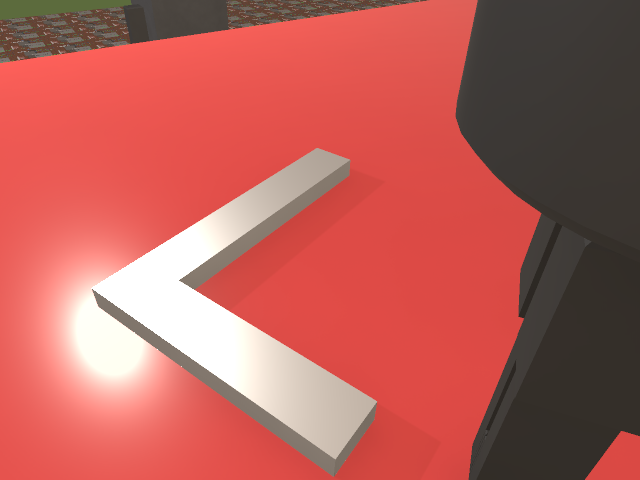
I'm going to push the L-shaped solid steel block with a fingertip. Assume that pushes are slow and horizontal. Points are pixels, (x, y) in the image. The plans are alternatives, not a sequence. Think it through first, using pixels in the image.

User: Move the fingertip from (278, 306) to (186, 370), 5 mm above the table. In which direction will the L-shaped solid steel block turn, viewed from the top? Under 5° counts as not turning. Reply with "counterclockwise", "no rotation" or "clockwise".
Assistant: Center of mass: (245, 264)
Looking along the push, its line passes 31 mm left of the center of mass.
Pushing on the left turns it clockwise.
Answer: clockwise

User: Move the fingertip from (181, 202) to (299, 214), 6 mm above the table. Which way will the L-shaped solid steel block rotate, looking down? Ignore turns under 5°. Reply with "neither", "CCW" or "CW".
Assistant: Center of mass: (245, 264)
Looking along the push, its line passes 45 mm left of the center of mass.
Pushing on the left turns it clockwise.
Answer: CW
